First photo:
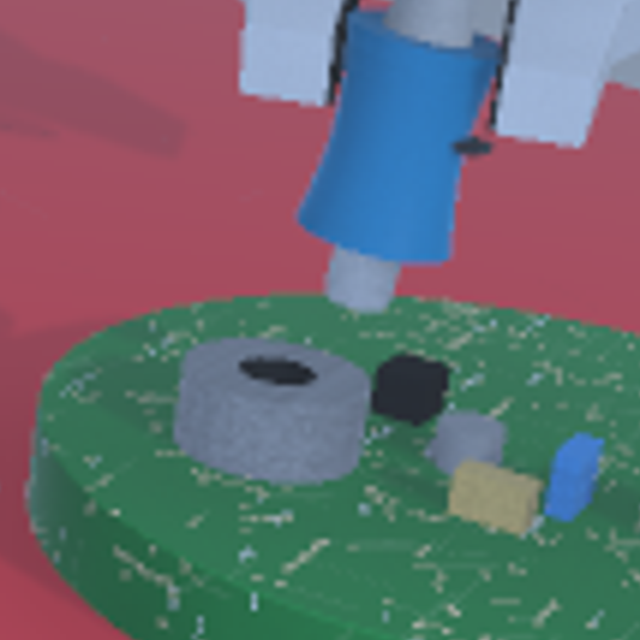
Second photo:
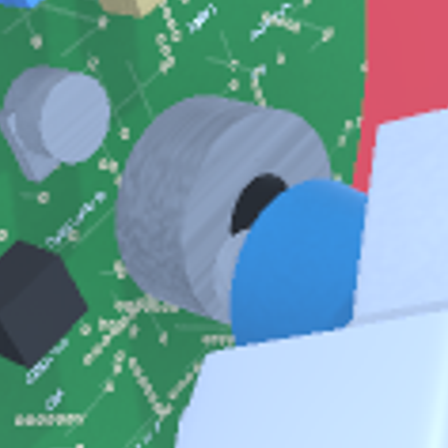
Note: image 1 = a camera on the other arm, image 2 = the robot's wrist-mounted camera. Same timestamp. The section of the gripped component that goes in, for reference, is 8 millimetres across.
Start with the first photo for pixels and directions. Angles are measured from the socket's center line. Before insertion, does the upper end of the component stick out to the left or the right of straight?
right
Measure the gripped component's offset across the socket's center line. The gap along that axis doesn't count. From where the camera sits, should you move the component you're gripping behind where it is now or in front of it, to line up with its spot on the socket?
In front
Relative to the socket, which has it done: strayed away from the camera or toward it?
away
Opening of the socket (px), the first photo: [277, 371]
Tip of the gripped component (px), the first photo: [355, 299]
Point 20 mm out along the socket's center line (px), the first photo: [302, 207]
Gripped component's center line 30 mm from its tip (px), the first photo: [420, 58]
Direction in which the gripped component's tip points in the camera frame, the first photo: [-0.22, 0.93, 0.29]
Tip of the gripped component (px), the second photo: [243, 270]
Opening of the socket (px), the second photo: [262, 219]
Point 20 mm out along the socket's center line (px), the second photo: [430, 263]
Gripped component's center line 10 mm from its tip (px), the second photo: [326, 291]
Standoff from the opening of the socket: 7.6 mm
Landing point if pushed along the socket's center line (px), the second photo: [183, 251]
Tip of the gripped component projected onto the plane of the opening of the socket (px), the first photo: [346, 360]
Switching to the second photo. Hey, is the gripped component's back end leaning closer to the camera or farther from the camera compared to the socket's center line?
Closer
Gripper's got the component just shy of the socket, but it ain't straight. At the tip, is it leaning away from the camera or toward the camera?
Away
